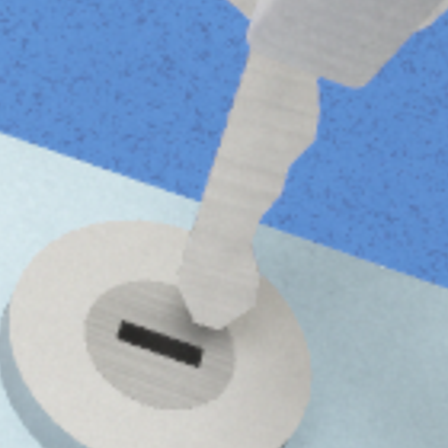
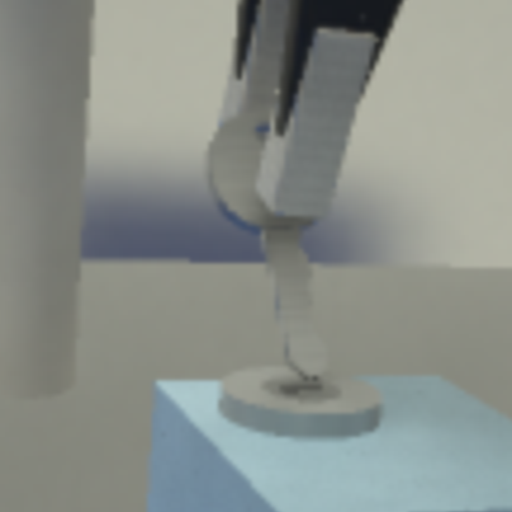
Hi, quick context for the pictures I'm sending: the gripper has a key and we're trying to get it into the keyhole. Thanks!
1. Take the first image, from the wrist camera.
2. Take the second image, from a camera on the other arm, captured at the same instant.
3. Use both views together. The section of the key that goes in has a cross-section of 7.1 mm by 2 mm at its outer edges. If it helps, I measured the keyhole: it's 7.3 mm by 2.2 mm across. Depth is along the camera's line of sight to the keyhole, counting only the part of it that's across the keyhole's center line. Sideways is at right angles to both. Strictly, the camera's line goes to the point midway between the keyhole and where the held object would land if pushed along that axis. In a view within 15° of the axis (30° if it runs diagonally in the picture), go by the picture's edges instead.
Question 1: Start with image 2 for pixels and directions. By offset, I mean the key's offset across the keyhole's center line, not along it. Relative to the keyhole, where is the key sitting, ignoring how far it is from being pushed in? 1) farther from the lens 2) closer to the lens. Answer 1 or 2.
1
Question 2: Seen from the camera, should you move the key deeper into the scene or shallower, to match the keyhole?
Shallower
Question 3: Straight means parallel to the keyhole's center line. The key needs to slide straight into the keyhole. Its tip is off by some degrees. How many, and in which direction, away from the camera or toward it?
30 degrees, toward the camera.
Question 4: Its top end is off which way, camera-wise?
Away from the camera.
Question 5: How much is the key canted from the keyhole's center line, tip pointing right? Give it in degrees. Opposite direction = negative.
17
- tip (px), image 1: (207, 322)
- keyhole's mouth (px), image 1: (159, 344)
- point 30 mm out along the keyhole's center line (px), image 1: (276, 130)
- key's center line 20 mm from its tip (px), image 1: (279, 105)
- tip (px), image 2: (312, 378)
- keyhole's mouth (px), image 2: (301, 389)
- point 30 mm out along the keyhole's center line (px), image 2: (319, 203)
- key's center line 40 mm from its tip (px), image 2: (266, 156)
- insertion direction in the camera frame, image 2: [-0.08, 0.95, 0.32]
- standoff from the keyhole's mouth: 0.8 mm
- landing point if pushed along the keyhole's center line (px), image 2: (312, 382)
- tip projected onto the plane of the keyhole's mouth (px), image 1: (204, 327)
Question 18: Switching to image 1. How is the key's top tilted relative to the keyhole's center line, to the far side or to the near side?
far side
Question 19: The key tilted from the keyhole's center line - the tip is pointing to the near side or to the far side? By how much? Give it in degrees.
near side, 33°
